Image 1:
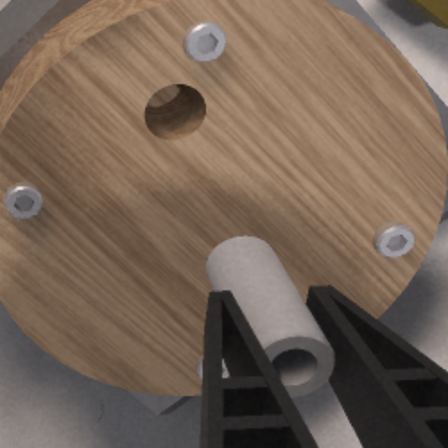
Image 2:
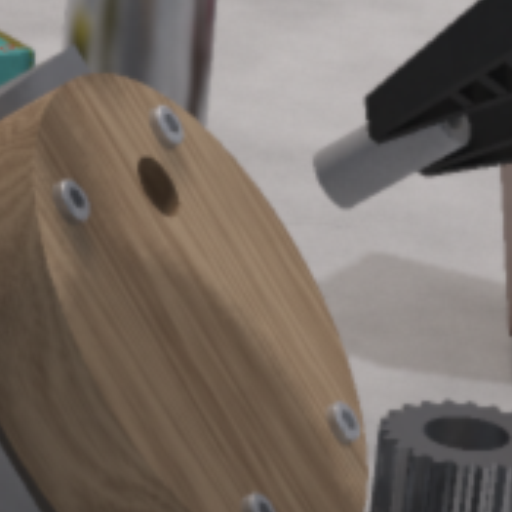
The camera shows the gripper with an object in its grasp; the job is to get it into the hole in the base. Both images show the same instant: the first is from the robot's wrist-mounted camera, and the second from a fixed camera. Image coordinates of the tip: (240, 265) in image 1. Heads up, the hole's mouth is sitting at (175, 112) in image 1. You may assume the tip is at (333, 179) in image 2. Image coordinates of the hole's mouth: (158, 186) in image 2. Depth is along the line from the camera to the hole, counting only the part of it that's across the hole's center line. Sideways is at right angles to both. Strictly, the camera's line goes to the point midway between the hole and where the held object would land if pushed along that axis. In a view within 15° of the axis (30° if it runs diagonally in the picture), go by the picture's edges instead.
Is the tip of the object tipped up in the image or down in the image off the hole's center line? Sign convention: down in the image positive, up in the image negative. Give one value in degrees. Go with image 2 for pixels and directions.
1
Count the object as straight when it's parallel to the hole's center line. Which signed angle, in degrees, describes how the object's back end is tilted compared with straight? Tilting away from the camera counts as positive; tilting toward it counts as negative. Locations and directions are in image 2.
-2°
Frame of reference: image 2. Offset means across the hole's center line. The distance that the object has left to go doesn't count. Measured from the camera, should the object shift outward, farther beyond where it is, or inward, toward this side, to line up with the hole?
Outward
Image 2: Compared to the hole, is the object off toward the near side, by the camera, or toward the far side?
Toward the near side, 5 mm.
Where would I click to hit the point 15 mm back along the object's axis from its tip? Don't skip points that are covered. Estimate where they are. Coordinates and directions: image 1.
(274, 330)
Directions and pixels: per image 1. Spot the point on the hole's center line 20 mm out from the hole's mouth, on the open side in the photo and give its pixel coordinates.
(208, 163)
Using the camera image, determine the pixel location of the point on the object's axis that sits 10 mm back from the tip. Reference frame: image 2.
(386, 150)
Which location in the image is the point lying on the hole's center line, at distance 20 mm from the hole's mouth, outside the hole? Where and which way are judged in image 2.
(262, 129)
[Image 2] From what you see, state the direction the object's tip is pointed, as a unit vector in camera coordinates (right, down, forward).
[-0.76, 0.44, 0.48]
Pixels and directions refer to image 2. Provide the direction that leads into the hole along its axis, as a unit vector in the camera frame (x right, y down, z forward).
[-0.78, 0.43, 0.45]
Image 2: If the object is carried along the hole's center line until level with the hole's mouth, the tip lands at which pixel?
(182, 261)
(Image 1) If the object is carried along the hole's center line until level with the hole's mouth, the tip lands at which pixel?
(188, 176)
